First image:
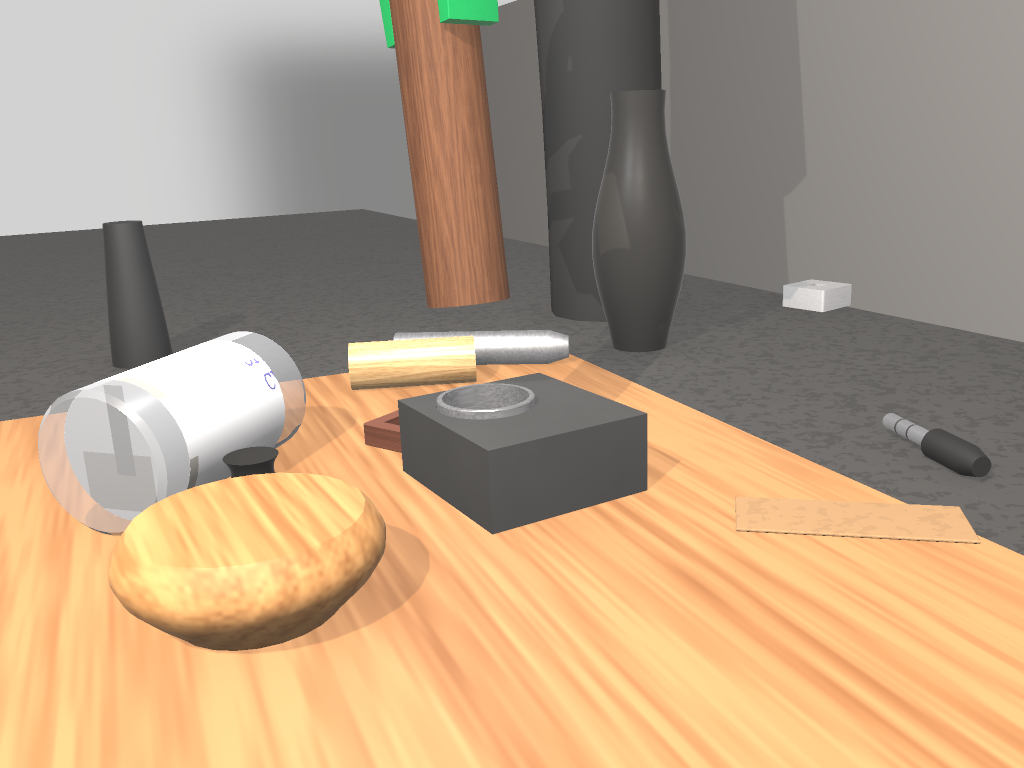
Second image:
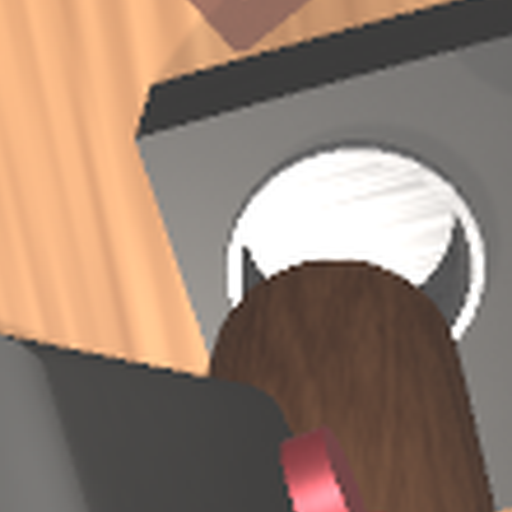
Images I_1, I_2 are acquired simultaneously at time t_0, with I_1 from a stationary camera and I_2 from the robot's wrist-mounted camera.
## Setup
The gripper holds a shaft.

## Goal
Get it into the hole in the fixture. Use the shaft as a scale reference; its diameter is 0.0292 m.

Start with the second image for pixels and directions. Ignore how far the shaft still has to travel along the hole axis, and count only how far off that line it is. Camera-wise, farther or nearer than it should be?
Nearer

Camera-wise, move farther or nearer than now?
Farther

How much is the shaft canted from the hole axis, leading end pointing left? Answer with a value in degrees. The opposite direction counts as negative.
-1

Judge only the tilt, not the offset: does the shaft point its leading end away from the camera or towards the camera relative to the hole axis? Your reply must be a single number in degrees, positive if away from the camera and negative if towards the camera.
7

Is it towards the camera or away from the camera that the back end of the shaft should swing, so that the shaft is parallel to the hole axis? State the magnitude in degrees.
Away, 7 degrees

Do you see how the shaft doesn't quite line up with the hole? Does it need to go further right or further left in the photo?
It needs to go further right.
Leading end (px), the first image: (468,302)
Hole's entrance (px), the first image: (485,396)
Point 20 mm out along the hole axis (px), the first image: (482,342)
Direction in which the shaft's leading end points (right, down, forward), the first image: [0.11, 0.98, 0.15]
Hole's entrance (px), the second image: (356,272)
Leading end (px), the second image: (335,380)
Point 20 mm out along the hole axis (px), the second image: (364,332)
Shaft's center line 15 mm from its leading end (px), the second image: (334,425)
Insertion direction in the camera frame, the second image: [0.02, -0.43, 0.90]
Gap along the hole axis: 34.7 mm
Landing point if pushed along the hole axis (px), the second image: (326,268)
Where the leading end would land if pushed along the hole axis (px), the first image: (474,397)

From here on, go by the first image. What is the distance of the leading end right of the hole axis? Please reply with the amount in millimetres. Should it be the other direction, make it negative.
-4.2

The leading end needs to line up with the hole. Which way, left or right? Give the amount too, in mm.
Right, 4.2 mm
